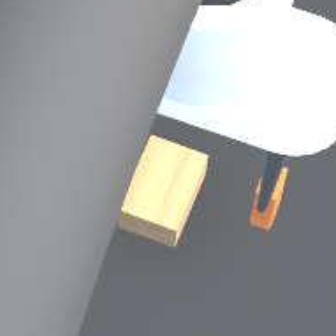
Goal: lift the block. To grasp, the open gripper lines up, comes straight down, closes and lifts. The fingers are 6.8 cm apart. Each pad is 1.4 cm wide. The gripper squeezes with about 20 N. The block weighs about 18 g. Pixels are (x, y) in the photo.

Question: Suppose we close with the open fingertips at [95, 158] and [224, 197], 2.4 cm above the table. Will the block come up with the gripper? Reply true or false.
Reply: false
